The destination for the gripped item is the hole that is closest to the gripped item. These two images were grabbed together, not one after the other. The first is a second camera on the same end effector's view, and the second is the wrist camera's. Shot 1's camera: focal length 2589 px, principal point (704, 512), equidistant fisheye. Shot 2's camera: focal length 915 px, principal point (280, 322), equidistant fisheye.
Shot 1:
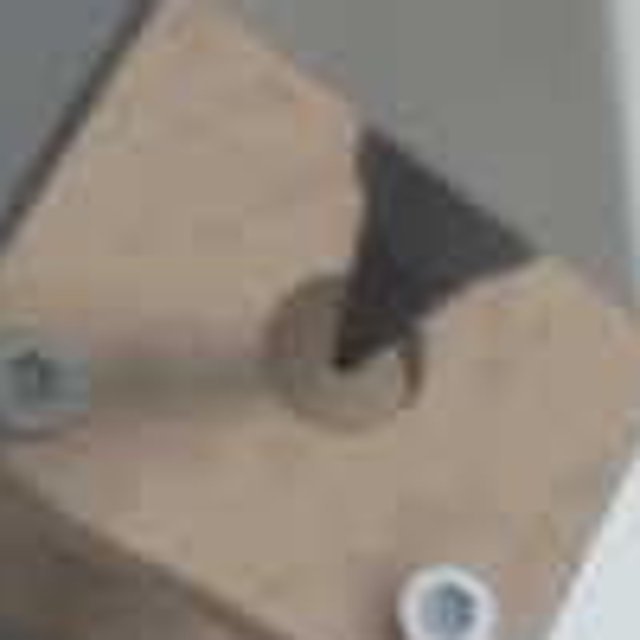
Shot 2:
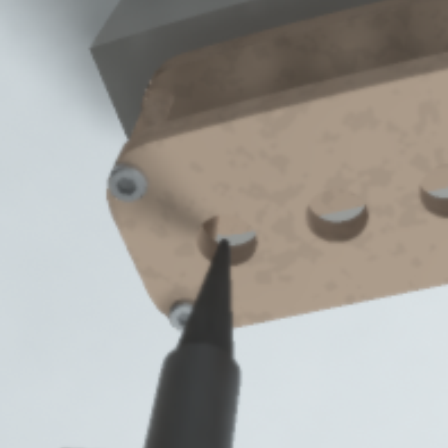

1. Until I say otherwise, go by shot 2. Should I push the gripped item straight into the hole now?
Yes. It's lined up and straight, so guide it straight in.
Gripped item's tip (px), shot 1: (345, 361)
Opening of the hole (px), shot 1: (344, 353)
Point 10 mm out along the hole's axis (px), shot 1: (375, 304)
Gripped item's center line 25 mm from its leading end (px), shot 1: (432, 225)
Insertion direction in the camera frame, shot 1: [-0.31, 0.23, 0.92]
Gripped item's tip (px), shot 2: (224, 243)
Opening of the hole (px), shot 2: (226, 241)
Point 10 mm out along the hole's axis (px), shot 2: (220, 275)
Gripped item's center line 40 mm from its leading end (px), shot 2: (195, 406)
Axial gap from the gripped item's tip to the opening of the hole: 0 mm
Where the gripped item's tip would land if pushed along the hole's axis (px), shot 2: (224, 243)
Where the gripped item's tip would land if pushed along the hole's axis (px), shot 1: (344, 361)
